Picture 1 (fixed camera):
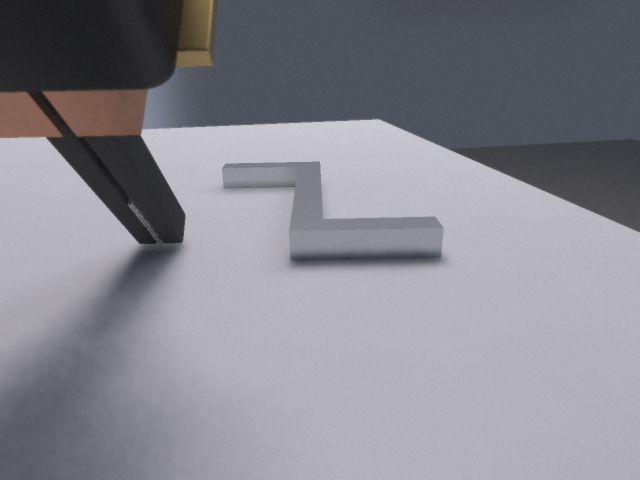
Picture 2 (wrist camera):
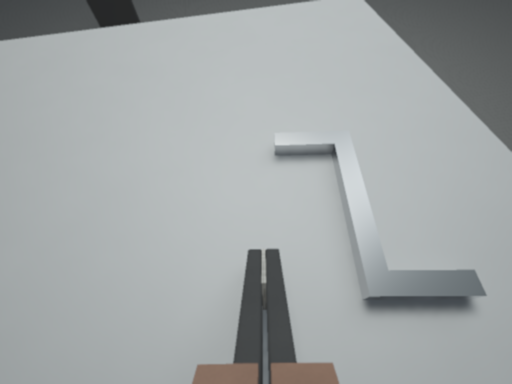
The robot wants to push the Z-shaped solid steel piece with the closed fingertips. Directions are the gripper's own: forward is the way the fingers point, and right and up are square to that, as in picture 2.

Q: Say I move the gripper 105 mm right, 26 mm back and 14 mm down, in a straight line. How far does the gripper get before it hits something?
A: About 57 mm

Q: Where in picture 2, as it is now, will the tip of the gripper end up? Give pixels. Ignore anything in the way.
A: (439, 296)

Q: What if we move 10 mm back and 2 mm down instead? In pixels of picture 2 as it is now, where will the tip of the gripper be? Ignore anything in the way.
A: (264, 270)

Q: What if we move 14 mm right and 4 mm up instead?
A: (283, 253)

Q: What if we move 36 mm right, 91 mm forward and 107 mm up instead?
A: (295, 114)
